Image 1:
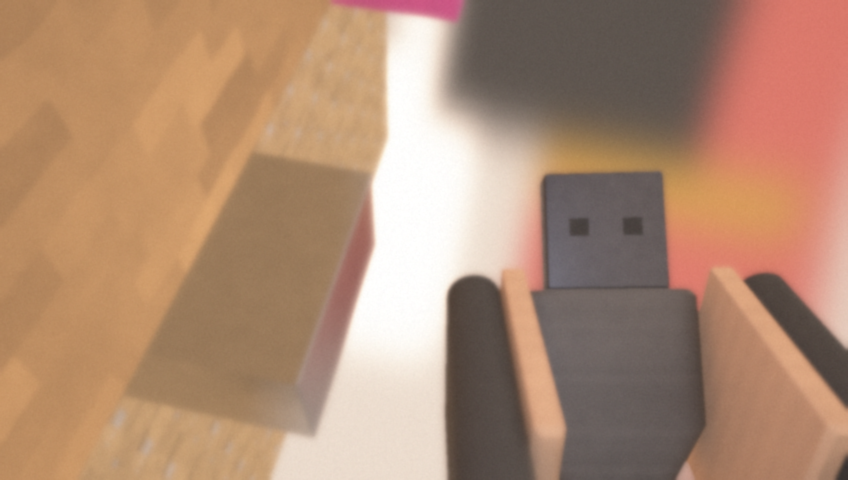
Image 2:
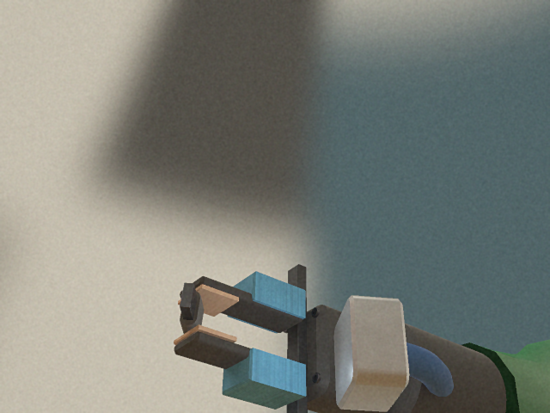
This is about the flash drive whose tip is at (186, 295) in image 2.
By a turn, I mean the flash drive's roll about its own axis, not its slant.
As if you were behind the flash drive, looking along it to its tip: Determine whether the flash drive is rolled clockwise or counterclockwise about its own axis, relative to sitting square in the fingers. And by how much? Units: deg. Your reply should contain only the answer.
4° counterclockwise
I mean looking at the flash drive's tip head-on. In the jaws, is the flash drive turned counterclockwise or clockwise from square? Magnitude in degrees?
4° clockwise
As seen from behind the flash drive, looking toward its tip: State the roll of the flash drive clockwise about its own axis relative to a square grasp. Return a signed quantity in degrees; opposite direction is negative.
-4
